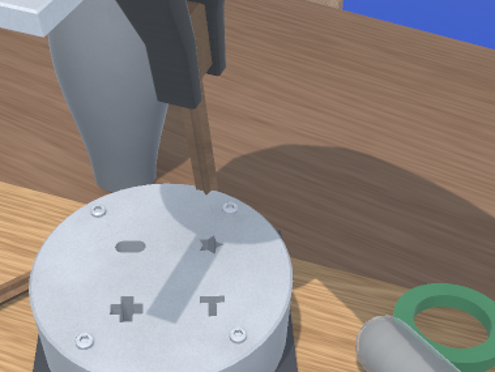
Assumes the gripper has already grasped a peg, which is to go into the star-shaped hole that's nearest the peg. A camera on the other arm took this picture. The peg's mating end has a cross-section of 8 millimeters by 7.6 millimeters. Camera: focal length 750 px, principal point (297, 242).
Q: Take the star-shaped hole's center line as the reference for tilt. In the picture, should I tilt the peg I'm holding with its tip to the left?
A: Yes

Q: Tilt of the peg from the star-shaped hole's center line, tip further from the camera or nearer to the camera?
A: further

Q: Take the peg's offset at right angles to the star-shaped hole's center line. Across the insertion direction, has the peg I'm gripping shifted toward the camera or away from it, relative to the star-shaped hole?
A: It has shifted toward the camera.

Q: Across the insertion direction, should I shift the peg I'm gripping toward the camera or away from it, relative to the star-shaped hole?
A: I should shift it away from the camera.

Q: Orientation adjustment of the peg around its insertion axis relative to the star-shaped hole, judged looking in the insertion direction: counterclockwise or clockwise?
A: counterclockwise

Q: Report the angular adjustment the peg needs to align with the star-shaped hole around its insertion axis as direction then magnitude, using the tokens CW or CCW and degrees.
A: CCW 26

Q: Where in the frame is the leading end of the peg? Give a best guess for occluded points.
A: (207, 188)

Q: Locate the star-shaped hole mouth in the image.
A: (210, 244)

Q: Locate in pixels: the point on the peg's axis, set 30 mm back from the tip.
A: (197, 123)

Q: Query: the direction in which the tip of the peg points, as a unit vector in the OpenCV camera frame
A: [0.02, 0.64, 0.77]

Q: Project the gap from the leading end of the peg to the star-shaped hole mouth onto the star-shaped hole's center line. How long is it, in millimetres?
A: 33.2 mm

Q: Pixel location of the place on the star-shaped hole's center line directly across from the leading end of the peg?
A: (209, 182)

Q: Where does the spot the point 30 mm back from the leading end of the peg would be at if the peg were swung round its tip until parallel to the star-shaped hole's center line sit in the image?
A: (206, 120)

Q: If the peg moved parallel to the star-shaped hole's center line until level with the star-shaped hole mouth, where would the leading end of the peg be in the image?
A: (208, 250)
